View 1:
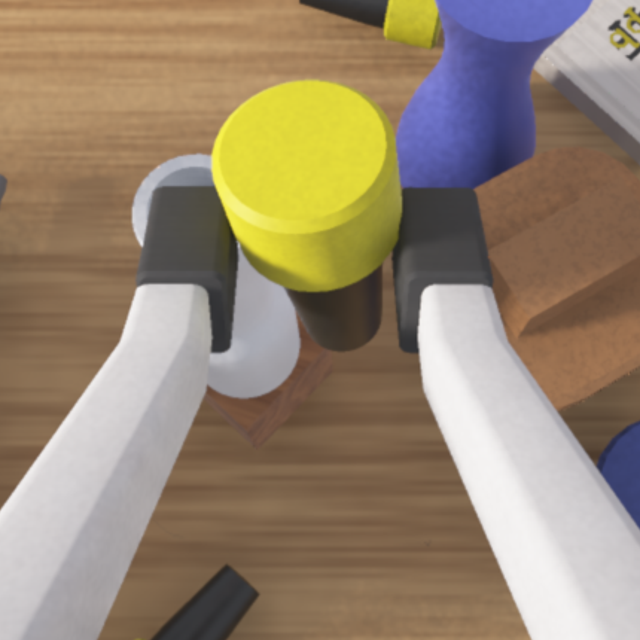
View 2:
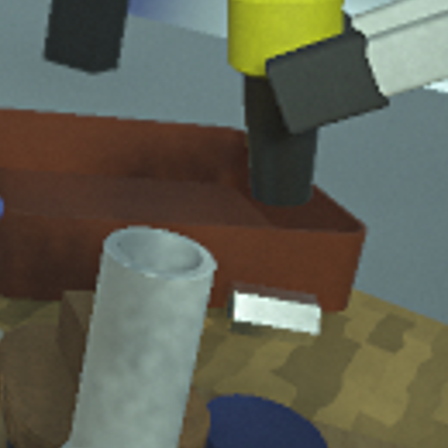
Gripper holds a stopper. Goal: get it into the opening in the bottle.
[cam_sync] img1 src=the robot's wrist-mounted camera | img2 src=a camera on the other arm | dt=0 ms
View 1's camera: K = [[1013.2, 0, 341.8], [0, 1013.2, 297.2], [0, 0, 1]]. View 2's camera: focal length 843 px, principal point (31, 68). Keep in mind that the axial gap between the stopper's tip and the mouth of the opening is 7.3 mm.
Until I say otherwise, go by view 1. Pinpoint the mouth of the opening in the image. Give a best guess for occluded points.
(194, 210)
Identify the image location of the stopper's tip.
(343, 316)
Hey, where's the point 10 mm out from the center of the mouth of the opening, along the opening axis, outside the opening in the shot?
(184, 185)
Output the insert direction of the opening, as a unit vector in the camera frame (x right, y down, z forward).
[0.00, 0.29, 0.96]
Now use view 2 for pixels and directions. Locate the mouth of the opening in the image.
(159, 251)
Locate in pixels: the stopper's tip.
(280, 194)
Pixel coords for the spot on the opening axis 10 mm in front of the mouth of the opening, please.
(170, 197)
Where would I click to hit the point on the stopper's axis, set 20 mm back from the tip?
(282, 95)
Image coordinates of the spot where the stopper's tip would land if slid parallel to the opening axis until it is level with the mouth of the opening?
(272, 228)
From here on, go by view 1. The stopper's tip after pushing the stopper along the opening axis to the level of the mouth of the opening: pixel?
(343, 329)
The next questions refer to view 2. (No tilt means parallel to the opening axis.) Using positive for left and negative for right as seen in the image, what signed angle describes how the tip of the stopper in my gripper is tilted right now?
-10°
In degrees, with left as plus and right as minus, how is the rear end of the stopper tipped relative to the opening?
+10°
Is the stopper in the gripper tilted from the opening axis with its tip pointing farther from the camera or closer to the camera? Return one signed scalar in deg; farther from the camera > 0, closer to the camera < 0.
6
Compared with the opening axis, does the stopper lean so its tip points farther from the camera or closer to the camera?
farther
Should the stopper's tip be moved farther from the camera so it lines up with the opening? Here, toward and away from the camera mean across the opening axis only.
no
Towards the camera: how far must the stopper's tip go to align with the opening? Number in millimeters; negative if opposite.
22.9
